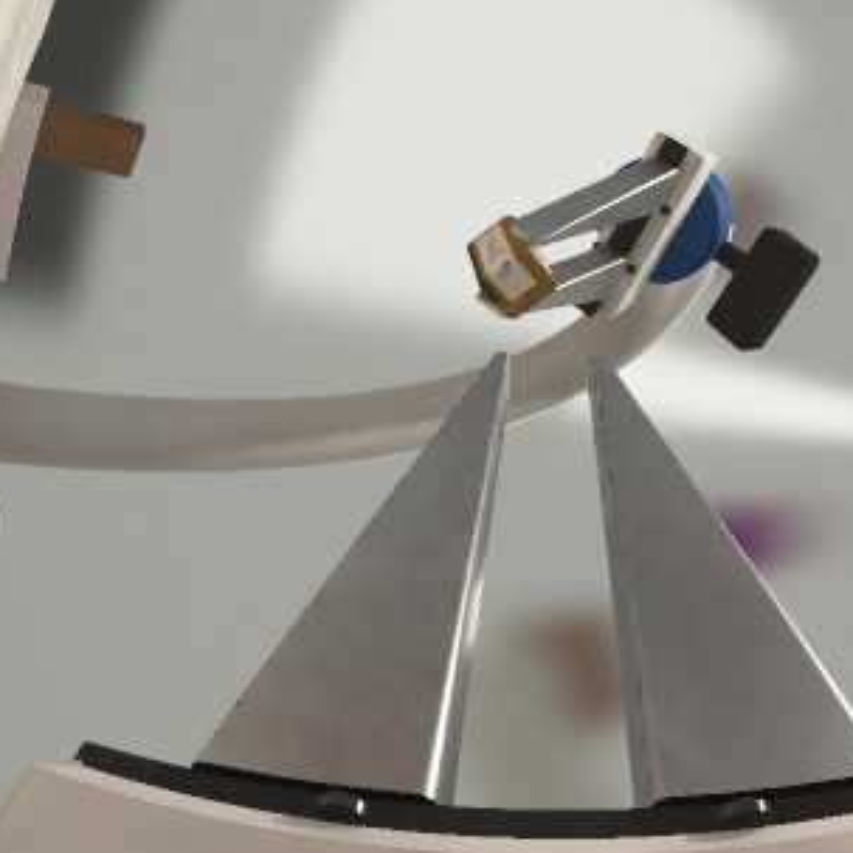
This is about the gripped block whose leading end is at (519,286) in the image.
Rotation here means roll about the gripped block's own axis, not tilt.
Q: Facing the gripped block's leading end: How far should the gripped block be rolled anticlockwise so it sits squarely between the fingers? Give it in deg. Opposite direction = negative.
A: +29

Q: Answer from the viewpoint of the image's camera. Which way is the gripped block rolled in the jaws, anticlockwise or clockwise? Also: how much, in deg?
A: Clockwise, 29 degrees

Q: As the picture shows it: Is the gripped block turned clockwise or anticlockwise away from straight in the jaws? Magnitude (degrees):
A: Clockwise, 29 degrees

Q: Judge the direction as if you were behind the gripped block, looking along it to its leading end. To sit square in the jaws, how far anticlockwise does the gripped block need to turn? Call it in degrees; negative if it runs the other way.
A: -29
